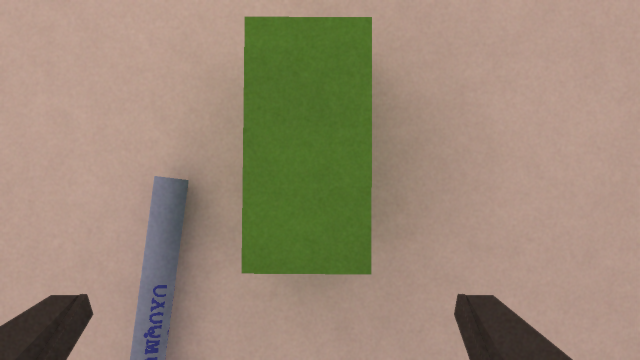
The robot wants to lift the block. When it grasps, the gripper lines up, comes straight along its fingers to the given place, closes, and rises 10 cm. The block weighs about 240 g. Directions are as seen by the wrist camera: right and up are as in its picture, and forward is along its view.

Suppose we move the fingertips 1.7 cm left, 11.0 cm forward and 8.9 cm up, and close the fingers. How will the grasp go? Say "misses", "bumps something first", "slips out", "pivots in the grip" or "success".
bumps something first
